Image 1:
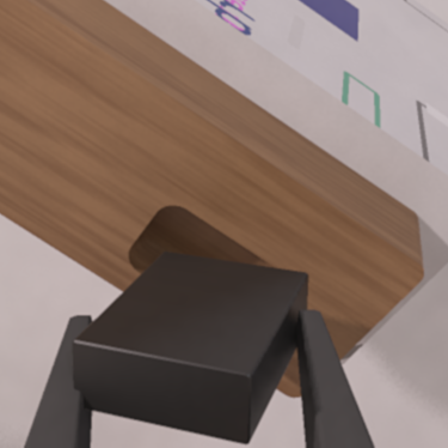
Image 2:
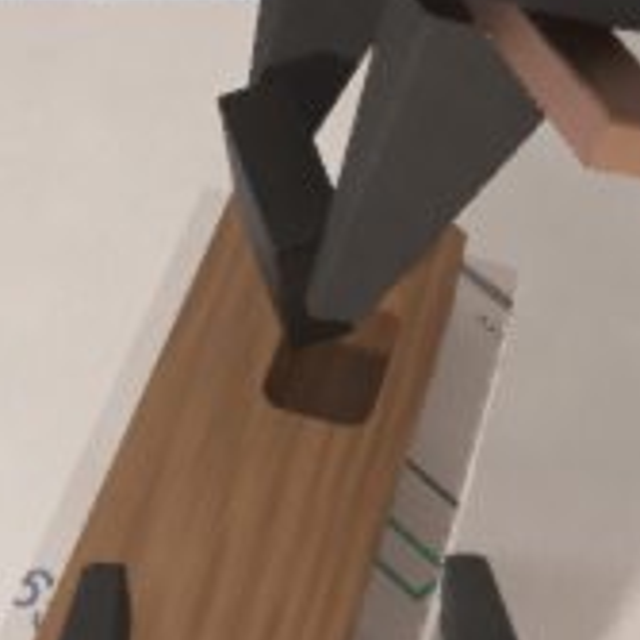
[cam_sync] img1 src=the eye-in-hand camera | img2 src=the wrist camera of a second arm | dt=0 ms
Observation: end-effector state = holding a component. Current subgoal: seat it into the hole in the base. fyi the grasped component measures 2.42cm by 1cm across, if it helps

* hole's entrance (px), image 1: (216, 277)
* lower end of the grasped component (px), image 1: (233, 289)
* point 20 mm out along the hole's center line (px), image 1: (195, 351)
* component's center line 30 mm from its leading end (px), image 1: (161, 387)
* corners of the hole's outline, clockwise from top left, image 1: (168, 197), (315, 293), (261, 351), (120, 260)
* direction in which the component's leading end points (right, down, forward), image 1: [0.34, -0.27, 0.90]
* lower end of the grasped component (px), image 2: (295, 270)
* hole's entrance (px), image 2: (339, 336)
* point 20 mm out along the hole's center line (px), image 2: (349, 248)
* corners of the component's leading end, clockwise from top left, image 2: (237, 212), (301, 192), (356, 331), (289, 353)
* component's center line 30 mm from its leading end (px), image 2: (281, 163)
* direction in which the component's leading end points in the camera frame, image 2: [0.06, 0.47, 0.88]
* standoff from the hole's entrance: 11.6 mm
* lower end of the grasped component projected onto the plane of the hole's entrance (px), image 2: (291, 320)
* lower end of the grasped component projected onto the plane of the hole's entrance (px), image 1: (243, 250)

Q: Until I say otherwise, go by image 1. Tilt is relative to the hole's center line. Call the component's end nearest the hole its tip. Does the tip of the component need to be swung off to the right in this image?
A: No.

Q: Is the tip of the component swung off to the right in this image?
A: Yes.

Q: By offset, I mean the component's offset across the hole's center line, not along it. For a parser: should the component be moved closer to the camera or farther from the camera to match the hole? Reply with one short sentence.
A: It should be moved farther from the camera.

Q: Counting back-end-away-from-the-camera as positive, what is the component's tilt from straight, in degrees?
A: -8 degrees

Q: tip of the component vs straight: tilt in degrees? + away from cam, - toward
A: +8°

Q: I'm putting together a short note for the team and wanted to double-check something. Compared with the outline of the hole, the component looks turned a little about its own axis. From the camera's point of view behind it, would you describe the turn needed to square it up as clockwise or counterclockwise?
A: Clockwise

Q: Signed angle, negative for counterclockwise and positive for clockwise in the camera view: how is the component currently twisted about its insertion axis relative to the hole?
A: -35°

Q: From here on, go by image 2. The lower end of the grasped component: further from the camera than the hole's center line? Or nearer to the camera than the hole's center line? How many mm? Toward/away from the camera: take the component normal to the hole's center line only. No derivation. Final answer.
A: further, 2.0 mm
